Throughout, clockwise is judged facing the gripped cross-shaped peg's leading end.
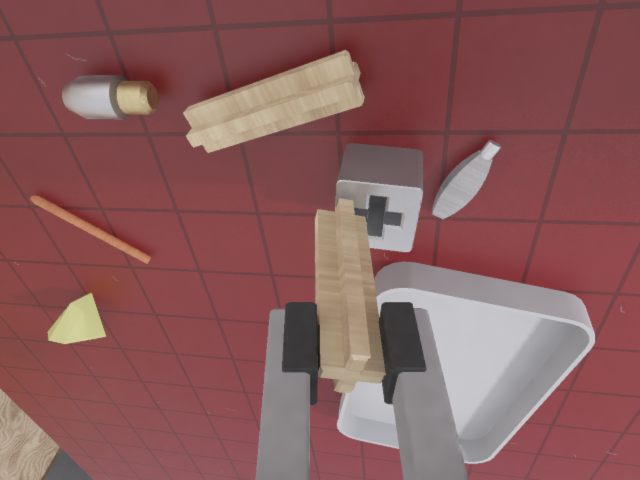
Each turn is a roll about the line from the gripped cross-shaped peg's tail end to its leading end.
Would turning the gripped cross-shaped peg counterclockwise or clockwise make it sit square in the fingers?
Clockwise
